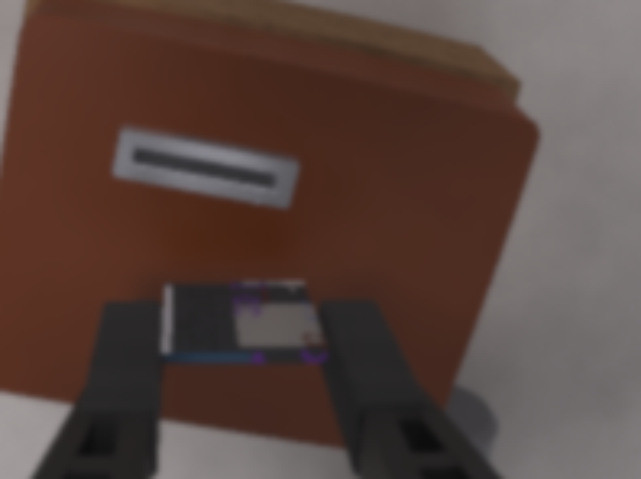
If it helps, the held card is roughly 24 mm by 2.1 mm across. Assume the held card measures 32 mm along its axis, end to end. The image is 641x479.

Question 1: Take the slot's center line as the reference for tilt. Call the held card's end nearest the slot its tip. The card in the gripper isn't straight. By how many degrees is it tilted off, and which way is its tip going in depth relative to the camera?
8°, tip away from the camera

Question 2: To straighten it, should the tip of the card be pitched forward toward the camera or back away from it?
The tip should be pitched forward toward the camera.

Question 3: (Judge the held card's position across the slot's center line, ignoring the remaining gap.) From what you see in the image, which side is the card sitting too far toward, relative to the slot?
The right

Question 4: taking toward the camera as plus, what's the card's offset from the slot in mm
-21.5 mm

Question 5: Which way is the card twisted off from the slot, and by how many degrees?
Counterclockwise, 12°

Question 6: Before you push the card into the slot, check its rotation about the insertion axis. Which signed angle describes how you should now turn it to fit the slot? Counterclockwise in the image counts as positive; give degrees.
-12°

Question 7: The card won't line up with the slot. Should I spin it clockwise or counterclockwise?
Spin it 12° clockwise.
